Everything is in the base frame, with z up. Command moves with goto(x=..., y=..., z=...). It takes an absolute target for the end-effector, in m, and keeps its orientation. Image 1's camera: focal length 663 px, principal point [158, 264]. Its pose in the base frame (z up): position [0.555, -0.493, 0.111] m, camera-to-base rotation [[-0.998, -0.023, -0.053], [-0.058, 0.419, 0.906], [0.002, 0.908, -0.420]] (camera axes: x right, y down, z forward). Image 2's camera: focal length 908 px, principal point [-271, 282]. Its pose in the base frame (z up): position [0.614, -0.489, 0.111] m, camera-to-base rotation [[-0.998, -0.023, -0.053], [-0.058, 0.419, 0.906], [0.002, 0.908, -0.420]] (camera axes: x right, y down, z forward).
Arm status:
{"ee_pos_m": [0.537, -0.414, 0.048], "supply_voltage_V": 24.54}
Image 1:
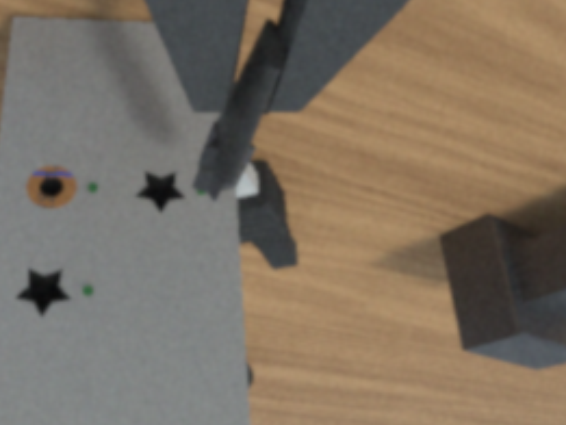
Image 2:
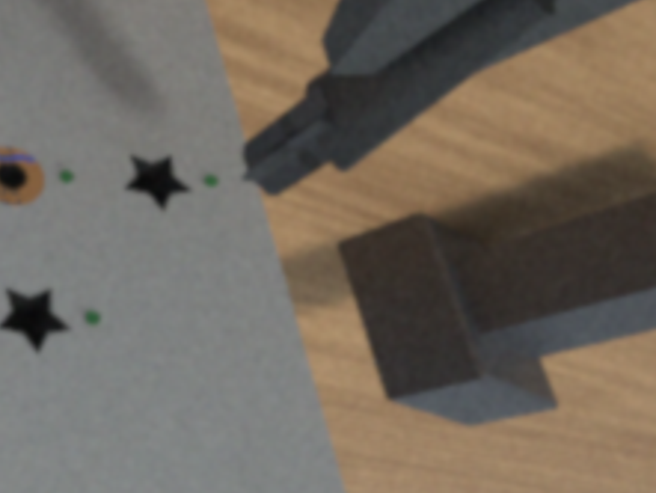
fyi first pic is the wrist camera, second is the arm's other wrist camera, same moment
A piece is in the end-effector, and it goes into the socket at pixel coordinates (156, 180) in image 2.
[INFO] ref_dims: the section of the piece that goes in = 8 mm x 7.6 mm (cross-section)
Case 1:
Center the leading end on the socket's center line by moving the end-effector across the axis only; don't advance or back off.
goto(x=0.545, y=-0.414, z=0.044)
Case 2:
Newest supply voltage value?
24.54 V
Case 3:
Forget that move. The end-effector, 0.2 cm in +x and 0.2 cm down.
goto(x=0.539, y=-0.414, z=0.046)
